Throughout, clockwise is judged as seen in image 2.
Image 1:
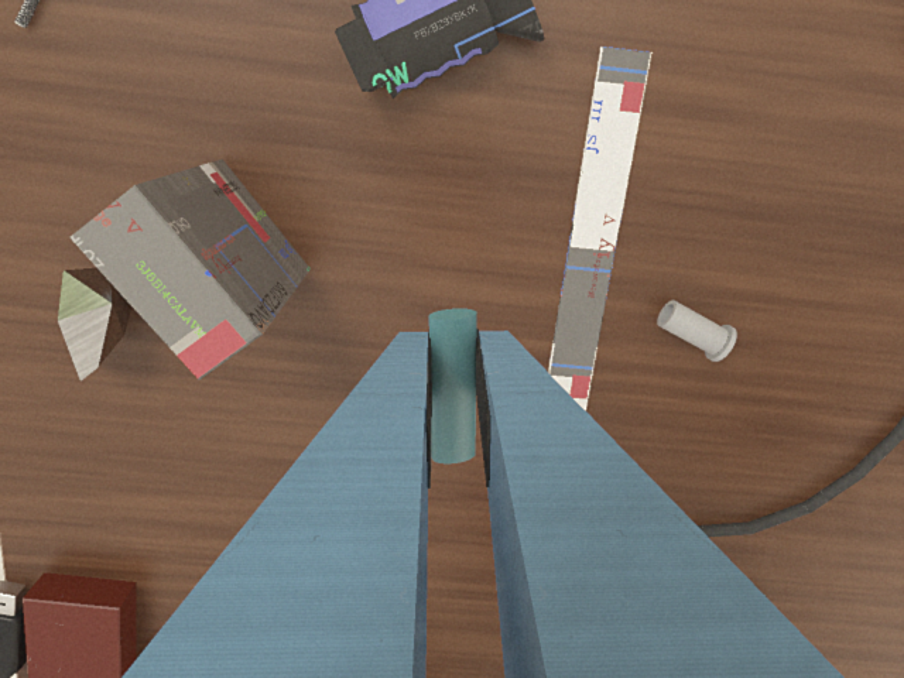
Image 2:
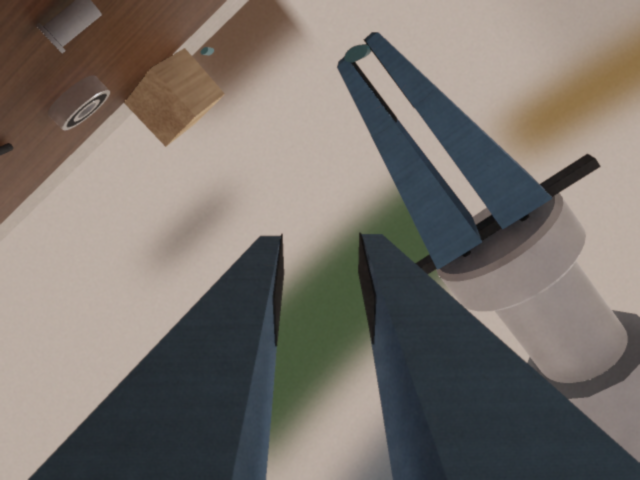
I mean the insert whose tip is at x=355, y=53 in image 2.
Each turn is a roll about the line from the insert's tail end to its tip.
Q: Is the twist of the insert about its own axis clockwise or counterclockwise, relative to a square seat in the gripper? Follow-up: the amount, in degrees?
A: 14° clockwise
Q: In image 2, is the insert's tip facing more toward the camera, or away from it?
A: Toward
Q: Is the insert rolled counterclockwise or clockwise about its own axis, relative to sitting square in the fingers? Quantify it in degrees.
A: 14° clockwise
